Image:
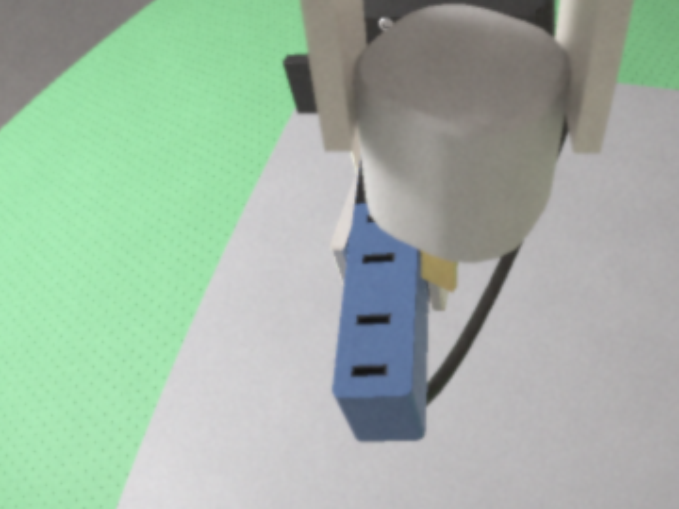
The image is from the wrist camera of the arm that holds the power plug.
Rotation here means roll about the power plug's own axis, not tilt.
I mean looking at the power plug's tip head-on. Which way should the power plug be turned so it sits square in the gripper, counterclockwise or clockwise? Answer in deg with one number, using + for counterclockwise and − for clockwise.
-30
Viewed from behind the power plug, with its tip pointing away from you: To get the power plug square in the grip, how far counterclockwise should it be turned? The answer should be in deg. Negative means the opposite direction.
+30
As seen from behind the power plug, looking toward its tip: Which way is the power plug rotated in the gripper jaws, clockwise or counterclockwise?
Clockwise
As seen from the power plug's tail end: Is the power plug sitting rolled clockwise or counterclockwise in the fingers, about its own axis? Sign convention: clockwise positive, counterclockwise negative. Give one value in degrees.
+30
